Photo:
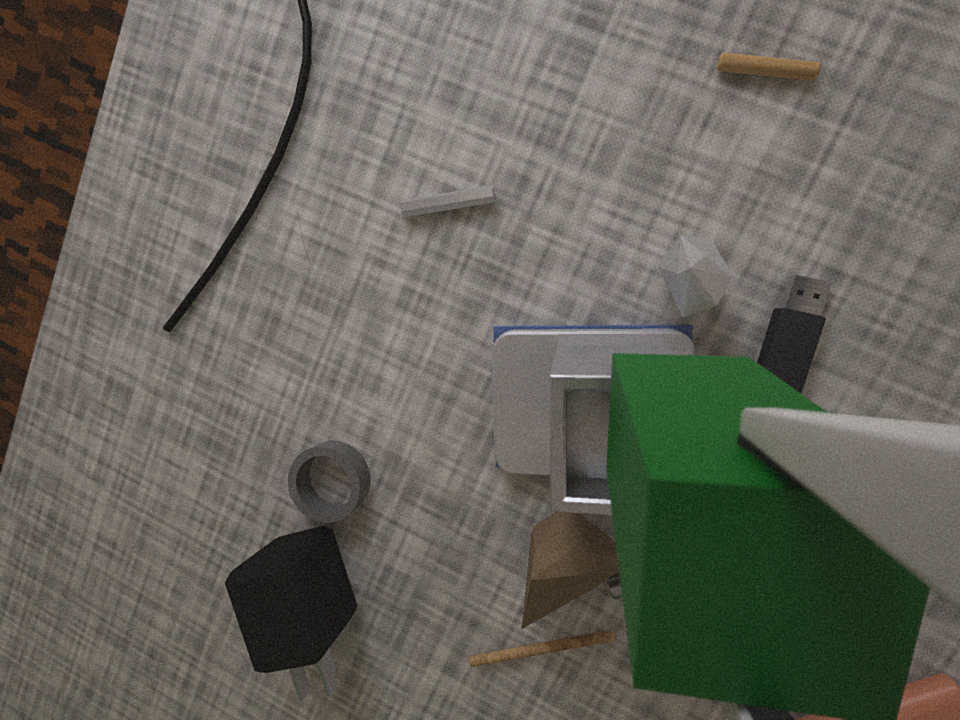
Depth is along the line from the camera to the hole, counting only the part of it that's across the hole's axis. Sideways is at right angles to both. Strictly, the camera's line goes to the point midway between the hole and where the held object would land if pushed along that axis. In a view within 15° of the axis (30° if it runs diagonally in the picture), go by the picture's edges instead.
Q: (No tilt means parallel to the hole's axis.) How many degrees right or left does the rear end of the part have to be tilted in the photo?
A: 2.0° right.
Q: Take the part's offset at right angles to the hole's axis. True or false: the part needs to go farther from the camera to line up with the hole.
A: True
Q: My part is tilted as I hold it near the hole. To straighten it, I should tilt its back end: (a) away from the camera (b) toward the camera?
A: b
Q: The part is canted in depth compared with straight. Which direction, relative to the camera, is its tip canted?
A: Toward the camera
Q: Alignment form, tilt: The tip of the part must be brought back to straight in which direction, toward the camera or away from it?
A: The tip must be brought back 3.9° away from the camera.
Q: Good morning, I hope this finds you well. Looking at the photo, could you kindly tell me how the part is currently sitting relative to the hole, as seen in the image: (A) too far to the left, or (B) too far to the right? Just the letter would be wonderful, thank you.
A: B
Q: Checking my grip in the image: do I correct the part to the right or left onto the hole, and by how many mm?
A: Left, 14 mm
